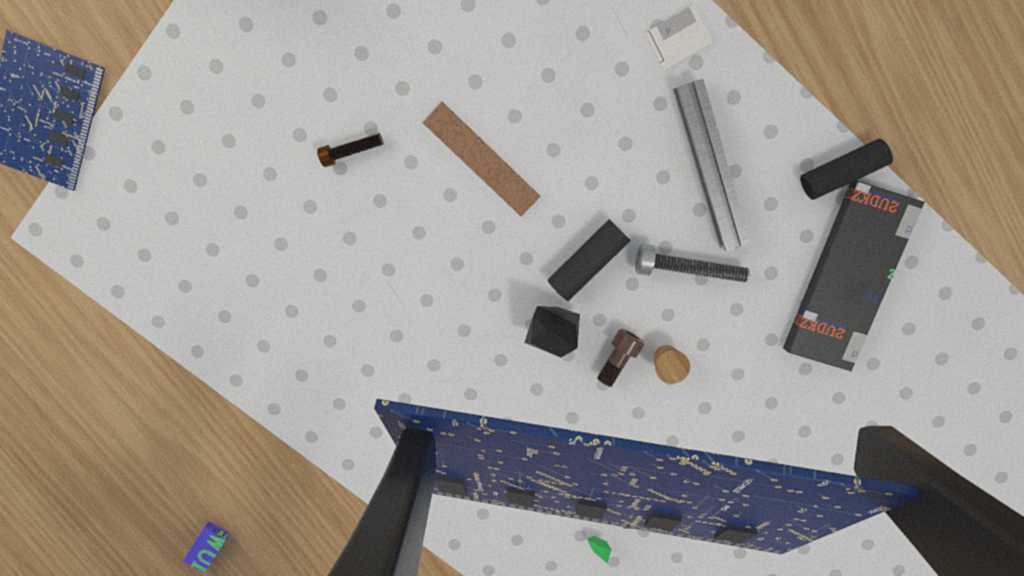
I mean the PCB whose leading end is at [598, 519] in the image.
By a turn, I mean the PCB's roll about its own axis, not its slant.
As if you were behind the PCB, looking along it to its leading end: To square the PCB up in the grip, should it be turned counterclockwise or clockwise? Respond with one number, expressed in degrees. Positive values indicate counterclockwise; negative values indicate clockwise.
+10
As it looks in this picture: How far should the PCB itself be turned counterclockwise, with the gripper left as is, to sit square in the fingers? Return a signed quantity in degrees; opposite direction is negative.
+10
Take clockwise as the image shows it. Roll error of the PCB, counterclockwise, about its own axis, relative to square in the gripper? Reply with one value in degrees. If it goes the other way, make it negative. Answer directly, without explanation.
-10
